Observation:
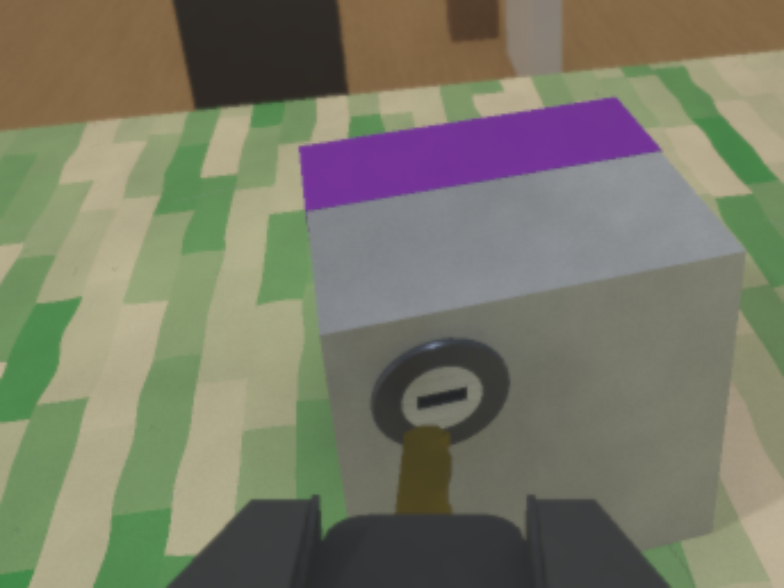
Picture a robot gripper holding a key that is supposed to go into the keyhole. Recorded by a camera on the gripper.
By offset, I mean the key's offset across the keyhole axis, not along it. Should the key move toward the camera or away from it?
toward
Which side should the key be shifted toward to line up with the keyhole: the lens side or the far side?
the lens side
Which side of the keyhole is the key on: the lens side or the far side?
the far side
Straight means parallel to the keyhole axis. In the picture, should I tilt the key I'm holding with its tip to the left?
Yes
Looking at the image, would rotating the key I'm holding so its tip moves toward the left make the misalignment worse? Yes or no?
No
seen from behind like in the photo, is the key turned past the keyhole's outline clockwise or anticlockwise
clockwise
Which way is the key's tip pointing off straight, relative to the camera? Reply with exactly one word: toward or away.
away
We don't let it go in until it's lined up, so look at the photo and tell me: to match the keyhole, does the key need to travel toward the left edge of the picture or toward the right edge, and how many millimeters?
Toward the right edge, 3.6 mm
